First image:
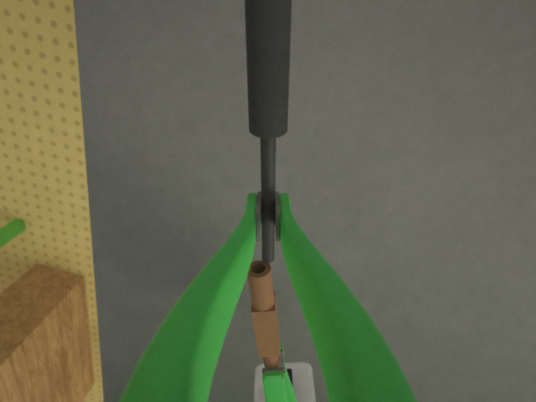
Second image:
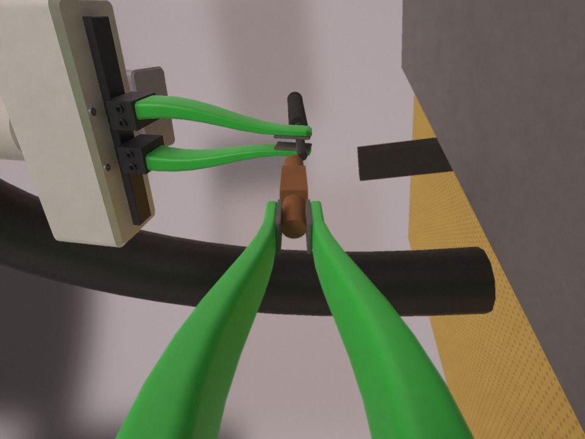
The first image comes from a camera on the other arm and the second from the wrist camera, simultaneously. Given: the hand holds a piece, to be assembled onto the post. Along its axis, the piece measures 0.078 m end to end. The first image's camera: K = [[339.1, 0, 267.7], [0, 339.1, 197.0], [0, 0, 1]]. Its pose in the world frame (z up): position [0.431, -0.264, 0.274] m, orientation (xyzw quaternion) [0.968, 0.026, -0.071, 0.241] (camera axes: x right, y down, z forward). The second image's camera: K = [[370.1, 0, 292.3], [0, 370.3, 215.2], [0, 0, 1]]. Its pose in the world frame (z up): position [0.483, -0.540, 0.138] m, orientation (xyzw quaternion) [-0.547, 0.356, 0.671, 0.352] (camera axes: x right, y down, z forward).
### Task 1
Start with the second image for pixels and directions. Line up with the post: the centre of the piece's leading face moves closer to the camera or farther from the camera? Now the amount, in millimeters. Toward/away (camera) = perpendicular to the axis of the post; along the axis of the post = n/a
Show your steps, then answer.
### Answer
The second image: leading end at [293, 164], post at [302, 156]
The first image: leading end at [258, 268], post at [268, 259]
Let g be the gap along the axis, d the offset away from the second image's camera, and s the offset to the right in the second image
s ≈ -4.9 mm
In the second image it looks 3.4 mm out along the axis: 0.35 g + 0.94 d + 0.03 s = 3.4
In the first image it looks 3.6 mm out along the axis: 0.71 g - 0.07 d - 0.7 s = 3.6
Solving: g = 0.6 mm, d = 3.6 mm
Answer: 3.6 mm closer
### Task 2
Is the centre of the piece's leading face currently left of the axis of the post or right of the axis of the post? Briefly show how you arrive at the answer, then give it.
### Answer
Leading end at [293, 164], post at [302, 156]
Gap along the axis ≈ 0.6 mm
Pushed straight on, it lands at [293, 163]
Its miss has a component of 9.2 px left
Scale that way ≈ 1.89 px/mm
Offset = 9.2 / 1.89 = 4.9 mm
Answer: Left
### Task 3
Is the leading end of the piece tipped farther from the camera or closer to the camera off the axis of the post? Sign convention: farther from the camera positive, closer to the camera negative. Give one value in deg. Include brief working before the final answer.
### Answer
Leading end at [293, 164]
50 mm back along its center line: [293, 198]
If it were straight, that would be at [296, 208]
The difference has a component of 9.8 px closer to the camera
At about 2.17 px/mm, that's 9.8 / 2.17 = 4.5 mm
Its rear end leans asin(4.5 / 50) = 5° that way, so its leading end points farther from the camera
Answer: 5
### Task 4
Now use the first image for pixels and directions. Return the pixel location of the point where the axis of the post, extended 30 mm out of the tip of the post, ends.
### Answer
[268, 305]
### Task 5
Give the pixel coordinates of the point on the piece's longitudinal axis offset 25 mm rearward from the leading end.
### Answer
[264, 308]
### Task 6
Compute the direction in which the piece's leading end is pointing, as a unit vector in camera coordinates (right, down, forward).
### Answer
[-0.09, -0.84, -0.54]
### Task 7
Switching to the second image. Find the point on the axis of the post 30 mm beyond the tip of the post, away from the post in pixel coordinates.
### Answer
[305, 179]
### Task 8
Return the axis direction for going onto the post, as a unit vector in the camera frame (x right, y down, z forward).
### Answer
[-0.02, -0.49, 0.87]
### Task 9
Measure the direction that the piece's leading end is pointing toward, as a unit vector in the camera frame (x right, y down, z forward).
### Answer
[0.00, -0.41, 0.91]
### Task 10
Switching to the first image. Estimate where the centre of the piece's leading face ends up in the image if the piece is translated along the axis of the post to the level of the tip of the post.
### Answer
[258, 267]
